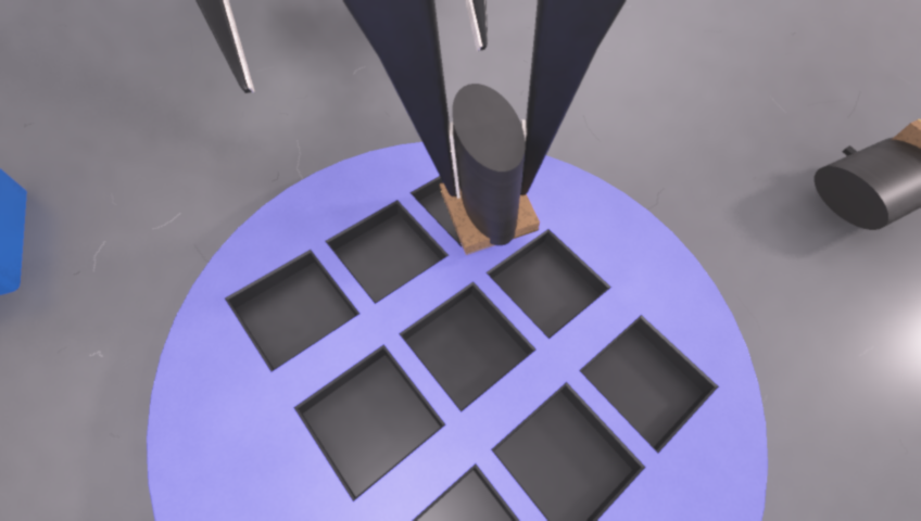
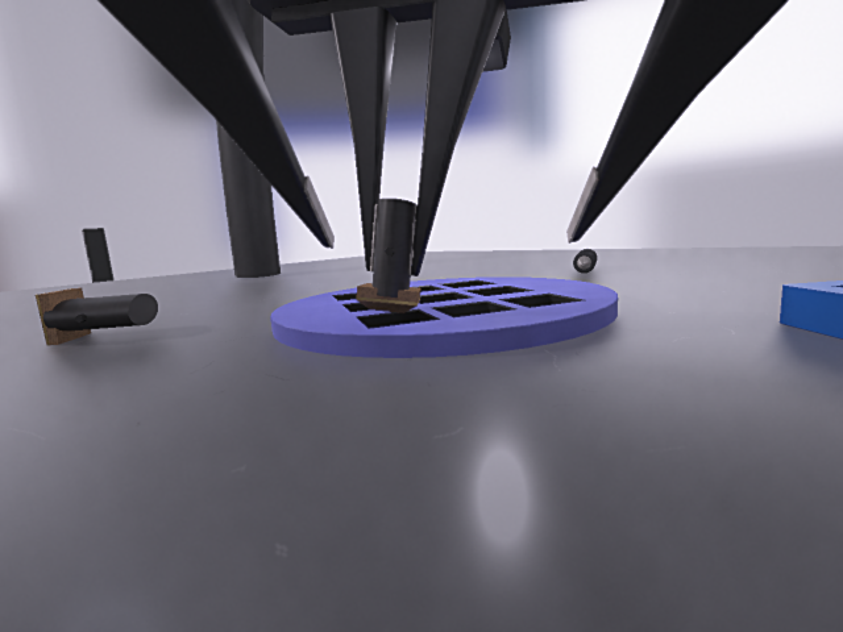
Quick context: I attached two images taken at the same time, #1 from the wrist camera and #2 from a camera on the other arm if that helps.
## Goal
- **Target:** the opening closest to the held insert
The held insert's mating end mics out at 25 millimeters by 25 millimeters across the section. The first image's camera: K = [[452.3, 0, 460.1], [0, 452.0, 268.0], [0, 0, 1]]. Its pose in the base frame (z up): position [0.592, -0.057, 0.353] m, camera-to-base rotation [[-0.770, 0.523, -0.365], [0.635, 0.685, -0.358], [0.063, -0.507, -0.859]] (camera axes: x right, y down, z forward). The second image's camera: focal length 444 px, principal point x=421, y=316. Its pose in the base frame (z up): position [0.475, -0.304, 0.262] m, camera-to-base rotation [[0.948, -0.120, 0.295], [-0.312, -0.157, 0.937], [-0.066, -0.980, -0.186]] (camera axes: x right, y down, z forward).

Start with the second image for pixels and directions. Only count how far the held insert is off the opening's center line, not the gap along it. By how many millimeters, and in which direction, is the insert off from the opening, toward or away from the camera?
11 mm away from the camera
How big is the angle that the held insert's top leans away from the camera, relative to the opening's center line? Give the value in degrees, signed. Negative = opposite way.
+3
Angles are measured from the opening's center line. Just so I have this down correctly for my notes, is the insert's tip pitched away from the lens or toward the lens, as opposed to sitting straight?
Toward
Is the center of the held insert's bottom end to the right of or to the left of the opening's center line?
left
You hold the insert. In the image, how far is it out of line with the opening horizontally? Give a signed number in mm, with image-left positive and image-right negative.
+3 mm
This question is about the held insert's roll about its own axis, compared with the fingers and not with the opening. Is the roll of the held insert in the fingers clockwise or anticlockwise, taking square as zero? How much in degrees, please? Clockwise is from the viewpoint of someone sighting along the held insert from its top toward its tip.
anticlockwise, 20 degrees
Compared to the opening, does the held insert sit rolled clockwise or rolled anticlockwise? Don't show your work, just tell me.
clockwise
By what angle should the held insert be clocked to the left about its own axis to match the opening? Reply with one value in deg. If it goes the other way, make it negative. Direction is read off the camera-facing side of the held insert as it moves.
-20
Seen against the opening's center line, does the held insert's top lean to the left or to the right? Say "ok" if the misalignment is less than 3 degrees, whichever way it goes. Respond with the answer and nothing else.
right
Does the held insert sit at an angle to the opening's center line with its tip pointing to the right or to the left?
left
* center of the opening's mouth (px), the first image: x=466, y=199
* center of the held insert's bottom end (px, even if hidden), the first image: x=488, y=218
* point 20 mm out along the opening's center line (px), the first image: x=471, y=158
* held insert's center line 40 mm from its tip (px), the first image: x=487, y=139
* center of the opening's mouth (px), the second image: x=396, y=317
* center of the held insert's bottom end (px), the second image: x=389, y=309
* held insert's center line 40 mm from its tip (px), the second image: x=397, y=216
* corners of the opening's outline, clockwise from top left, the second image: x=356, y=316, x=417, y=309, x=439, y=319, x=369, y=328
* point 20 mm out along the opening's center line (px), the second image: x=392, y=269
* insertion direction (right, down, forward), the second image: [0.07, 0.98, 0.19]
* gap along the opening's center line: 0.002 m
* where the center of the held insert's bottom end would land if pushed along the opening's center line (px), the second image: x=389, y=313
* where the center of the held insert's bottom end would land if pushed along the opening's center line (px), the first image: x=488, y=221
